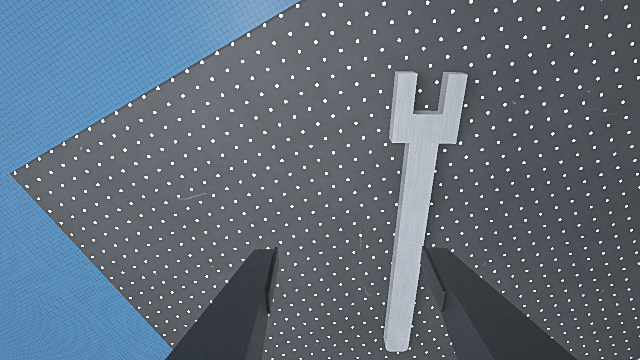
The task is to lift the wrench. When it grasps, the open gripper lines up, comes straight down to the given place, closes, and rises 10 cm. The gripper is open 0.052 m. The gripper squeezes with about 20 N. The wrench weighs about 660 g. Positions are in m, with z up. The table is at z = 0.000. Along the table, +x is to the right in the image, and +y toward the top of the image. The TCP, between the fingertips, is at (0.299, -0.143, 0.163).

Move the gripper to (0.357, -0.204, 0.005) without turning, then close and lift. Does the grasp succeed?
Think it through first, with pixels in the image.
Open fingertips: (372, 206) and (434, 206)
Their height above the table: 0.005 m
Way in: clear.
The fingers overlap it by 0.008 m from their tips.
Width at the pads: 0.021 m
Once gripped, the pads press on it head-on.
Weight: about 660 g
Center of mass: (411, 219), 0.012 m horizontally from the middle of where it's gripped
The pads can hold that.
Answer: Yes

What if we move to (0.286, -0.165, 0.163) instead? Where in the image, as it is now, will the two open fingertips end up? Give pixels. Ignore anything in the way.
(249, 304) and (382, 303)

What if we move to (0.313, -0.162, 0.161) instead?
(317, 293) and (450, 292)
